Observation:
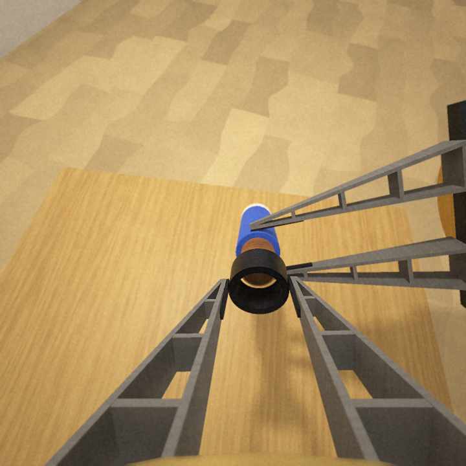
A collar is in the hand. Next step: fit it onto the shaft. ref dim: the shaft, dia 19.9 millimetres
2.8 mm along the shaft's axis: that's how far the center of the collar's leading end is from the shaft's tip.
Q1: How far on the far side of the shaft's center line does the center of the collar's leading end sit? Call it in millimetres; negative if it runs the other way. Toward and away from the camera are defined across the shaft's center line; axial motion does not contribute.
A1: -0.2

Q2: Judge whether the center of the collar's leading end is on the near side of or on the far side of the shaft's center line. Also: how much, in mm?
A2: near side, 0.2 mm

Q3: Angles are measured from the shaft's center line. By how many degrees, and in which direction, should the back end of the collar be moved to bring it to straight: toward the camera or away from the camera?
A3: 12°, toward the camera

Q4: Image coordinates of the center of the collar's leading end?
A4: [258, 271]

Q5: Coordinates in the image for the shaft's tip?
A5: [258, 269]

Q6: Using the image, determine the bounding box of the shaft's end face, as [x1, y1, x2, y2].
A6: [241, 254, 275, 284]

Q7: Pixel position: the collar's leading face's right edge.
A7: [286, 271]

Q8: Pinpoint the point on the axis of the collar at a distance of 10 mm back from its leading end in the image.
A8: [258, 284]

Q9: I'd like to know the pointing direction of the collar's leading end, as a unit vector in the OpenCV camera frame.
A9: [0.08, -0.47, 0.88]

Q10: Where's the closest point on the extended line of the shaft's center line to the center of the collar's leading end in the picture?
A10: [258, 272]

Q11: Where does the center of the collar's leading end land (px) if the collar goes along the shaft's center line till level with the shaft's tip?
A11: [258, 269]
